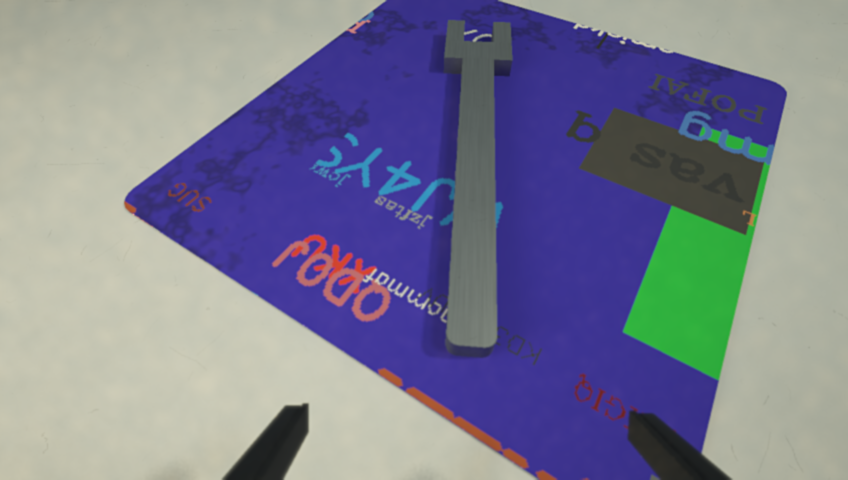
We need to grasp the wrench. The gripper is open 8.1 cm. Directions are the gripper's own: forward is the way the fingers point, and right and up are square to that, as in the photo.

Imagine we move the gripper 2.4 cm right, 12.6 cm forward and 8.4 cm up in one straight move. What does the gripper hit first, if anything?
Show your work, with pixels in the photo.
Path of the gripper's tip: (467, 420) to (496, 149)
Height above the table: 6.1 cm to 1.8 cm
Nothing is in the way.
Answer: Nothing
